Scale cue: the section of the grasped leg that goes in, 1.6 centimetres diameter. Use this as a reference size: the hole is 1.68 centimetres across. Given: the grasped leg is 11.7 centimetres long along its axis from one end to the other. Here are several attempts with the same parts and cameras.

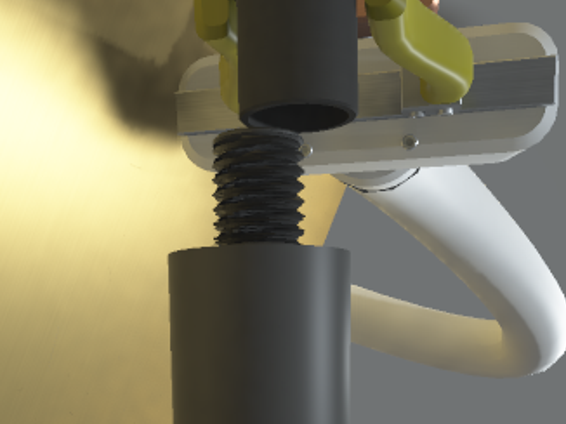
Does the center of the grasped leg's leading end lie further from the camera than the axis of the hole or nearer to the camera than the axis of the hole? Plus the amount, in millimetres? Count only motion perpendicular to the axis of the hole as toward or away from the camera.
further, 2.0 mm

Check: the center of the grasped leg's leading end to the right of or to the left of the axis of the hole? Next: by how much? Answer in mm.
left, 6.8 mm

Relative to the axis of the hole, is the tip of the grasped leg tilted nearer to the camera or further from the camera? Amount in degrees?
further, 1 degree

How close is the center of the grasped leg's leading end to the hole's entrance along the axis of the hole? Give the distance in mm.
2.6 mm

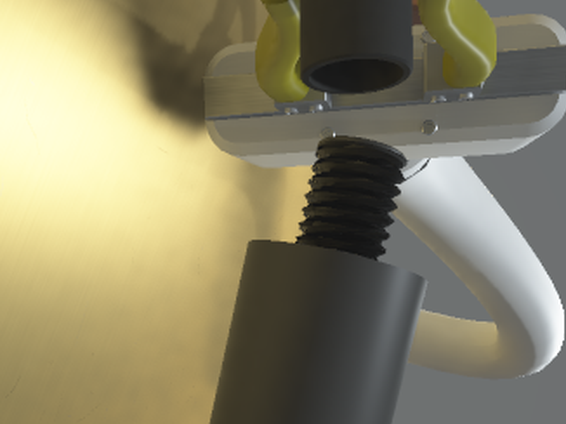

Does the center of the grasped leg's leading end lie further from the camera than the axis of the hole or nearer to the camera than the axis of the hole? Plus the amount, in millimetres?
nearer, 5.9 mm

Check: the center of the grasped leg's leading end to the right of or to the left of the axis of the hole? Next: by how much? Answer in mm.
right, 1.0 mm

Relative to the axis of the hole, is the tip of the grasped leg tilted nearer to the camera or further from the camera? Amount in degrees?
further, 3 degrees

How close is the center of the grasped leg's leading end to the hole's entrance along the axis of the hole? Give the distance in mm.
14.7 mm

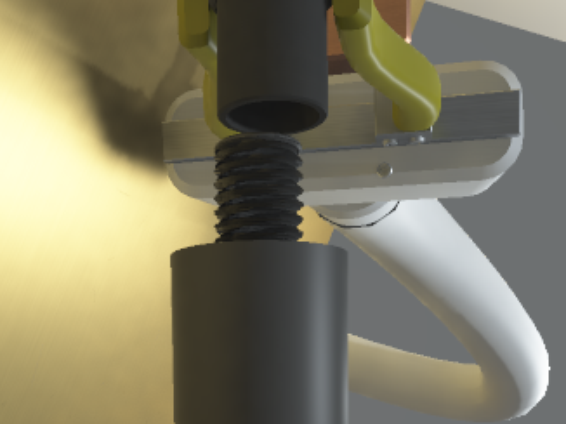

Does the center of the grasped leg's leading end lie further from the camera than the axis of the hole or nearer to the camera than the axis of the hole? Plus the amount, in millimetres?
nearer, 1.6 mm

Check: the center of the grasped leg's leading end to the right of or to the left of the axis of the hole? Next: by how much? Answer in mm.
left, 2.7 mm

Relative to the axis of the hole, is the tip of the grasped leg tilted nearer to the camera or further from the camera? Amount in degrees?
0 degrees

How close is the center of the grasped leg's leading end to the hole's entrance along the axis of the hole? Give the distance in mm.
5.4 mm

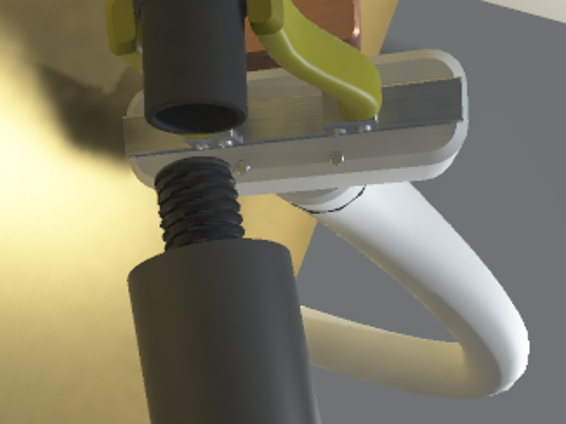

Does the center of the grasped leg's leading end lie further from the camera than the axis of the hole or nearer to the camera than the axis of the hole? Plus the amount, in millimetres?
further, 1.3 mm

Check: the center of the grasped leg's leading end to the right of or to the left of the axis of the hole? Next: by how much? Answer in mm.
left, 1.0 mm

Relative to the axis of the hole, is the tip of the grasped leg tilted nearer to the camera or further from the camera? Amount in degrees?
further, 11 degrees

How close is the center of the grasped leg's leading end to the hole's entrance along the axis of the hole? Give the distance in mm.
10.3 mm

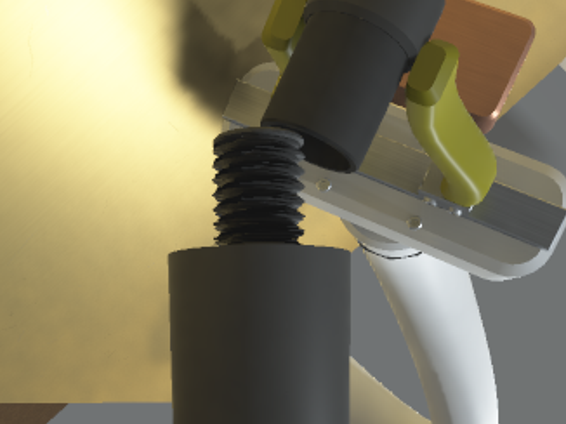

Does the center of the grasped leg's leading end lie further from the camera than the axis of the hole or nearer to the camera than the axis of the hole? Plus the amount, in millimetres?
nearer, 7.8 mm

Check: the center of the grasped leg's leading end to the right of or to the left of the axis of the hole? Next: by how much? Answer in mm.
left, 8.7 mm

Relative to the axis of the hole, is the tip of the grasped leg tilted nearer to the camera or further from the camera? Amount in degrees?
further, 2 degrees

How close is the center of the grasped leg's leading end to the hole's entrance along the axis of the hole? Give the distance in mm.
4.4 mm

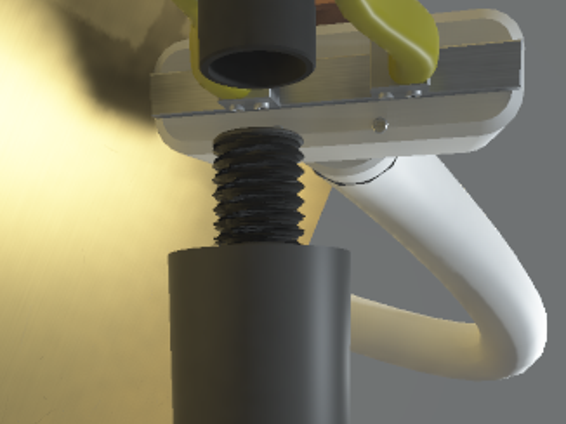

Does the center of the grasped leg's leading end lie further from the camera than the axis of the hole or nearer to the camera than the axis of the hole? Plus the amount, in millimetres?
0.0 mm

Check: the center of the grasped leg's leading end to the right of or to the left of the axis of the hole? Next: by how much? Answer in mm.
0.0 mm

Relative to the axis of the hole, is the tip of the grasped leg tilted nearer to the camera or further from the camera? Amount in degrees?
0 degrees

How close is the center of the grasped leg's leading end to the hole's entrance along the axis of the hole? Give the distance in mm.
11.6 mm

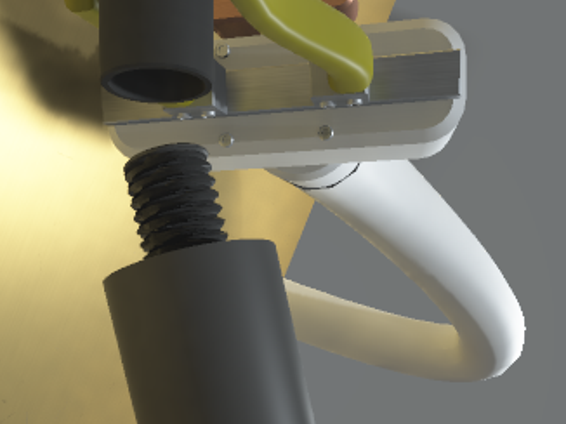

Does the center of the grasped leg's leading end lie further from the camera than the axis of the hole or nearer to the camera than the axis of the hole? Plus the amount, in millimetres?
further, 2.3 mm

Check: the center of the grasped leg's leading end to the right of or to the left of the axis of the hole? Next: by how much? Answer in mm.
right, 1.2 mm

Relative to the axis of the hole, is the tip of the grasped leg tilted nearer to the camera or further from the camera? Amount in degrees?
further, 6 degrees

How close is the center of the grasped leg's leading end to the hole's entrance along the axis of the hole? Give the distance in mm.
12.2 mm

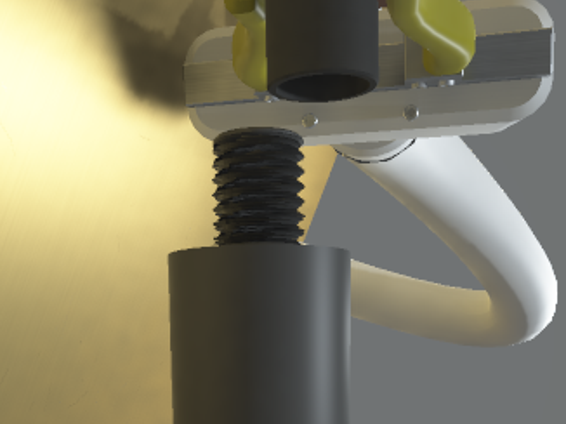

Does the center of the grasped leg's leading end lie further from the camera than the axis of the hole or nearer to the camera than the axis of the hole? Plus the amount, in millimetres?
nearer, 7.5 mm

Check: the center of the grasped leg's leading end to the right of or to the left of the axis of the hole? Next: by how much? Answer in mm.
left, 11.4 mm

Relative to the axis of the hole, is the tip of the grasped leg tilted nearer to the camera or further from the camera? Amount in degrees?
further, 3 degrees

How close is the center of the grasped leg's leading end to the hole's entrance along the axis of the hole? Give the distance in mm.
10.0 mm
